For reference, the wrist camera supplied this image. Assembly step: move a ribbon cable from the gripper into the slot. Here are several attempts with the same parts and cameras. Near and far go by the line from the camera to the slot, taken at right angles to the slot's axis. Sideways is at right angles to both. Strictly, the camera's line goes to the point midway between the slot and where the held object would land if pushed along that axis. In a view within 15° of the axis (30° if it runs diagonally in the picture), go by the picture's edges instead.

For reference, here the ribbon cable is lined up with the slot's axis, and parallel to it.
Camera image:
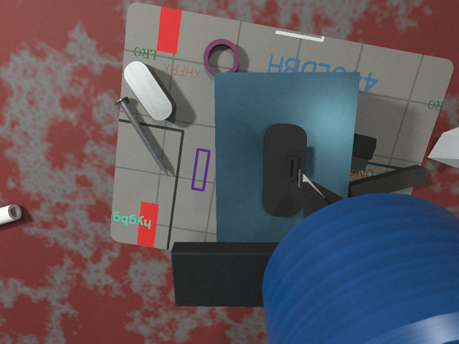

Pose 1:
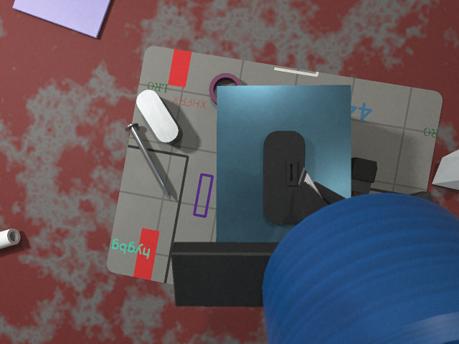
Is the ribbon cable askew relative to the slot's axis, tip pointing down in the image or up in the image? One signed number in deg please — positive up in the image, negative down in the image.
+19

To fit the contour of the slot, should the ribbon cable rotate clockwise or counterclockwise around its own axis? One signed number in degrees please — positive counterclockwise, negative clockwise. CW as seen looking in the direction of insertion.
+14

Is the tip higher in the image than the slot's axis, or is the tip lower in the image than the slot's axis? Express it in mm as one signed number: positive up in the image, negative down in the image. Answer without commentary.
-2

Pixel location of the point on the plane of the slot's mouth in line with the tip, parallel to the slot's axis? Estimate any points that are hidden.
(294, 175)

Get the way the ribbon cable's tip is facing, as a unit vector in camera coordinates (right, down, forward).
[0.06, -0.31, 0.95]

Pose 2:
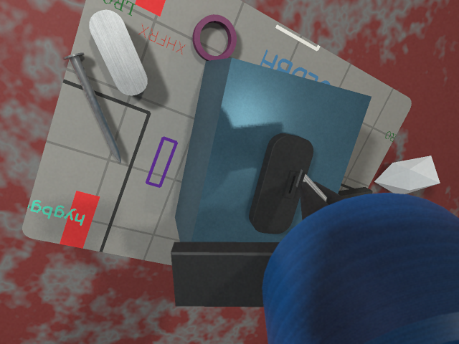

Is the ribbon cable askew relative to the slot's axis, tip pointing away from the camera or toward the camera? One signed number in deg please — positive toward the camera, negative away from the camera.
-16

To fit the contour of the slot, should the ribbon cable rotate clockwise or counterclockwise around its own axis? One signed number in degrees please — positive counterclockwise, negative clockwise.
+1

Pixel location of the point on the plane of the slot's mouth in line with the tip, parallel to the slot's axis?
(296, 176)

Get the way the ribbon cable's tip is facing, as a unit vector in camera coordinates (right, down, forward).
[0.02, -0.25, 0.97]

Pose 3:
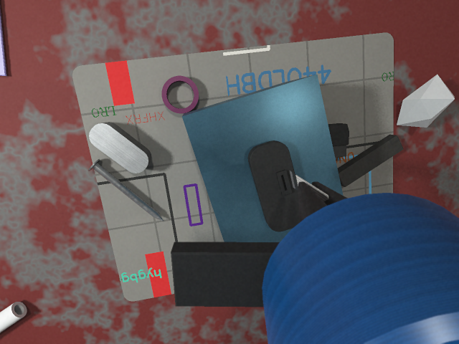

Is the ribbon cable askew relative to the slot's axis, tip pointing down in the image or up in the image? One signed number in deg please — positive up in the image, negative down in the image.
0

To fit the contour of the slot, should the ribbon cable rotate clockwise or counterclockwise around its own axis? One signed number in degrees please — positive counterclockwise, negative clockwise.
+2

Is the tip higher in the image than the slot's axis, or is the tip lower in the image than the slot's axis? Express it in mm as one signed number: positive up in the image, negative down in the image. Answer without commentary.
+8

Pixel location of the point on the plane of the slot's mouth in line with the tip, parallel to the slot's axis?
(280, 170)

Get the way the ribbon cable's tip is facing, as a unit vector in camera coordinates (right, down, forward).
[-0.12, -0.21, 0.97]

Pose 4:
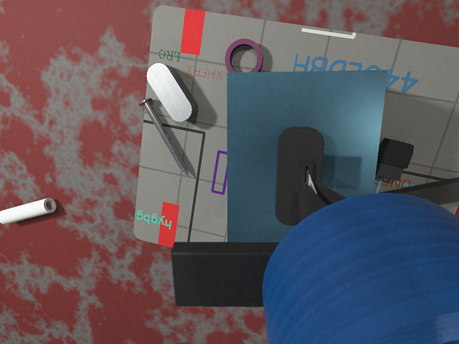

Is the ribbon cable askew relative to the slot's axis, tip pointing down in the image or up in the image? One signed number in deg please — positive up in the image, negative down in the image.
0

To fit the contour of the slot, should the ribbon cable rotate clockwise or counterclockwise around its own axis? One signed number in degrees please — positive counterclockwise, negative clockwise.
0

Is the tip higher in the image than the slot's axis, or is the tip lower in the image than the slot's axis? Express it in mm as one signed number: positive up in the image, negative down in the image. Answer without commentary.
0

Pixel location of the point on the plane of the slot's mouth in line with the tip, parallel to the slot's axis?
(306, 175)

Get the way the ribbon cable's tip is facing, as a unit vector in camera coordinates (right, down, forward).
[0.17, -0.23, 0.96]

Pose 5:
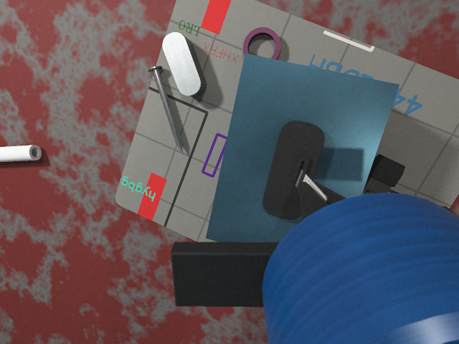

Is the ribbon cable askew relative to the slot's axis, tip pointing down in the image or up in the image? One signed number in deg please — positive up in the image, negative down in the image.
+2

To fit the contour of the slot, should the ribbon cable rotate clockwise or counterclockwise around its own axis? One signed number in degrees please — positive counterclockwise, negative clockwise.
+5

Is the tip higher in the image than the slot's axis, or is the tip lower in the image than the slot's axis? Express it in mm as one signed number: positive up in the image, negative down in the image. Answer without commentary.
-2

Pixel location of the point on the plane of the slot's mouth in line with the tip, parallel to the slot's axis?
(297, 173)

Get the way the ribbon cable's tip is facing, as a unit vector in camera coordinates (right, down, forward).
[0.02, -0.25, 0.97]

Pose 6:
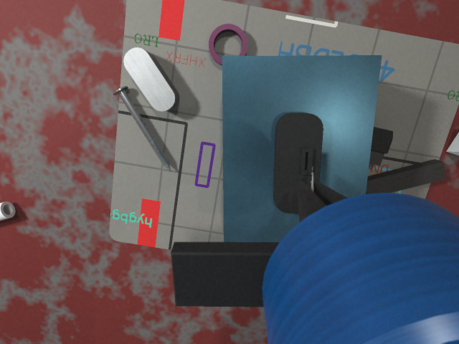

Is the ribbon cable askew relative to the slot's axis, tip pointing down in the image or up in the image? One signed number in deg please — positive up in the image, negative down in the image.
+6

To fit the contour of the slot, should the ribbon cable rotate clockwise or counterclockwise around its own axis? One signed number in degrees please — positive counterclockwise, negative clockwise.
0

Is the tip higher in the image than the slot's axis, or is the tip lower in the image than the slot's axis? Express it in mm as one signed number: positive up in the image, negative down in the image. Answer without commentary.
-6

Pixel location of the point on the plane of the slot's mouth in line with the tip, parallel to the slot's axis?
(308, 171)

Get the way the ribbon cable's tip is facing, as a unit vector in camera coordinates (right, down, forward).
[0.25, -0.33, 0.91]

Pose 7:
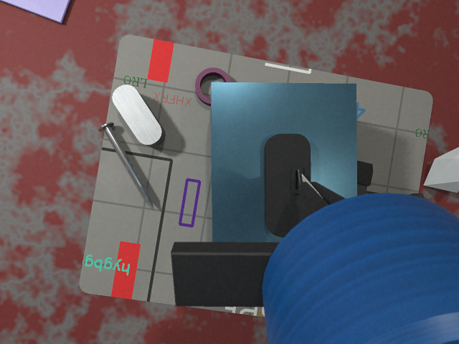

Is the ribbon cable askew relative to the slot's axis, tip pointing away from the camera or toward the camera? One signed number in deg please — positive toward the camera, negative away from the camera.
-3

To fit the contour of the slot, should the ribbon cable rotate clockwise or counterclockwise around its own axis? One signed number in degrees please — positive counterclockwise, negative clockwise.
-11

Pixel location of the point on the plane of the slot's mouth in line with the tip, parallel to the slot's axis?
(297, 177)

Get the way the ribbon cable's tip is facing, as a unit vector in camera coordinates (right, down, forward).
[0.02, -0.25, 0.97]
